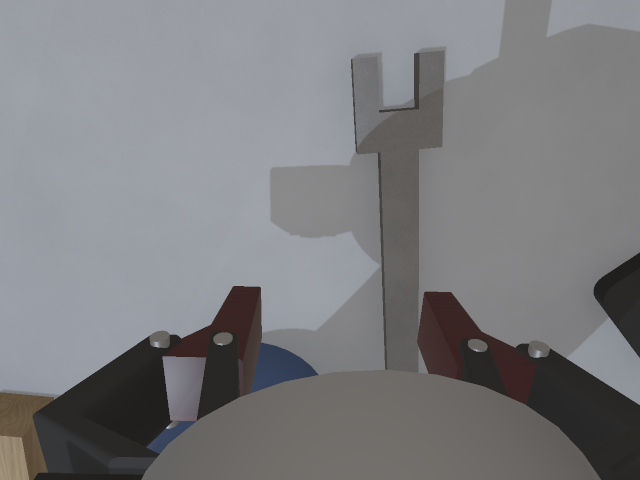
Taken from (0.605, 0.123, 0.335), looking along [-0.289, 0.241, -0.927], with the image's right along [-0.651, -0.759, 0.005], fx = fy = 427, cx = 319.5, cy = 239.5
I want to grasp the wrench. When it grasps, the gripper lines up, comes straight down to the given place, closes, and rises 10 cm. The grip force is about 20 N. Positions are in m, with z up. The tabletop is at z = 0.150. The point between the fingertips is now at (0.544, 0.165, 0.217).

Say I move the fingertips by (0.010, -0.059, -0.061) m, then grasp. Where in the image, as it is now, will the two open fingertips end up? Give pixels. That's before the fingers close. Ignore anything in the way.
(366, 137) and (489, 141)

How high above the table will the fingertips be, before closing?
0.006 m

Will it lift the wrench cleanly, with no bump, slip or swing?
No.
